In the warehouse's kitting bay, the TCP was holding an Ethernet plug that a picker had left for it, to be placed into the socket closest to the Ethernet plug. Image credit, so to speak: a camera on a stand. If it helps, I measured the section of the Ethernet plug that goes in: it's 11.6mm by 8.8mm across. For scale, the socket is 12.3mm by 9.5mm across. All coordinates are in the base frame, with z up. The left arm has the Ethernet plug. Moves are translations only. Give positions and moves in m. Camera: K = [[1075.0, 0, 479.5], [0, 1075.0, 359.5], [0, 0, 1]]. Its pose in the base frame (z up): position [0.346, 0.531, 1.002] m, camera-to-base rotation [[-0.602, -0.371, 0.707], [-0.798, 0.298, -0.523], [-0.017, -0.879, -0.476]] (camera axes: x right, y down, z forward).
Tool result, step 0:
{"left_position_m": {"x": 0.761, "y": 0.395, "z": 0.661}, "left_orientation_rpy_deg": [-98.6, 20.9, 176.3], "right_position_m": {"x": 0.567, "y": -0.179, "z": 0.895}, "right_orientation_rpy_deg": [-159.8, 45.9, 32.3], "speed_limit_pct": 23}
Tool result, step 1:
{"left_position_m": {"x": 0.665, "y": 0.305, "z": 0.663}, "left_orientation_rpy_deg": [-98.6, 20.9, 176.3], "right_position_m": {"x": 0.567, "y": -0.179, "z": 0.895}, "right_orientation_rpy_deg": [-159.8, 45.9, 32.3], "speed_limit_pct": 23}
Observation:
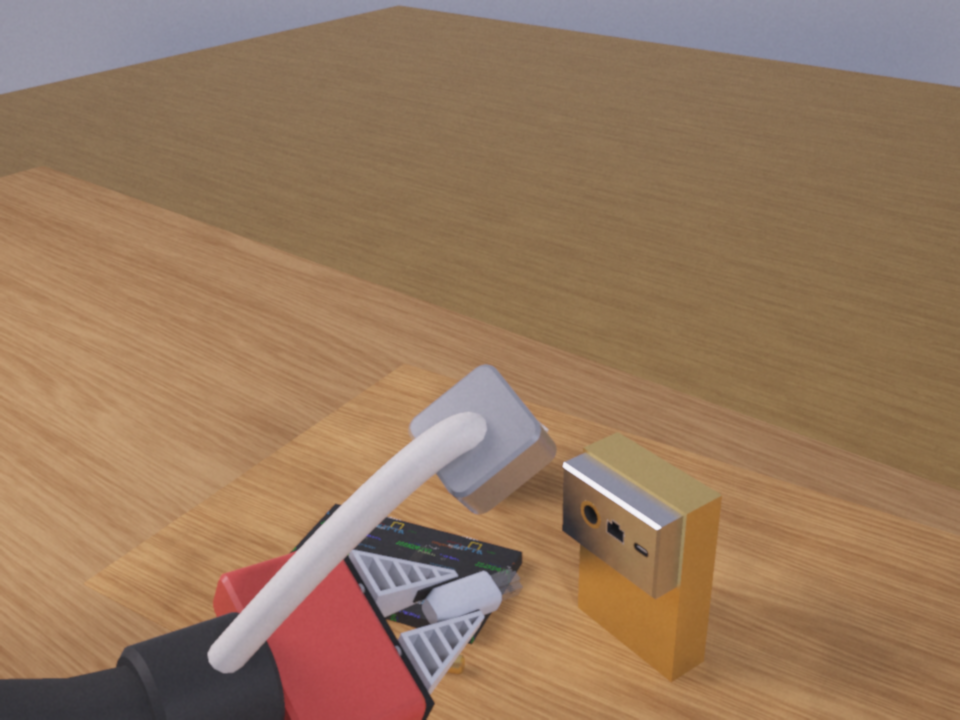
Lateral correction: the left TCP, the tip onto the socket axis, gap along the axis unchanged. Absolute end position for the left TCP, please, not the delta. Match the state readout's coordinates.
{"x": 0.664, "y": 0.305, "z": 0.663}
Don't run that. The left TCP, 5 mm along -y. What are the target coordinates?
{"x": 0.665, "y": 0.300, "z": 0.663}
